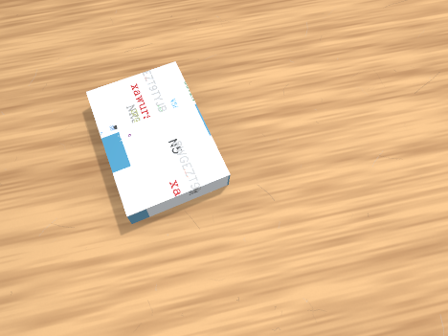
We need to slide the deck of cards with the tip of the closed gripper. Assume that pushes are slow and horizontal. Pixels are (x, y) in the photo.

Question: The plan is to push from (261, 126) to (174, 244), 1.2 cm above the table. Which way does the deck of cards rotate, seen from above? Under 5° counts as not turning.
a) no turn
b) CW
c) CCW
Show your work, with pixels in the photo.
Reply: In the photo, it goes mostly down.
The center of mass is at (155, 136).
The push's line passes right of the center of mass.
Pushing down, right of the center of mass, turns it clockwise.
Answer: b
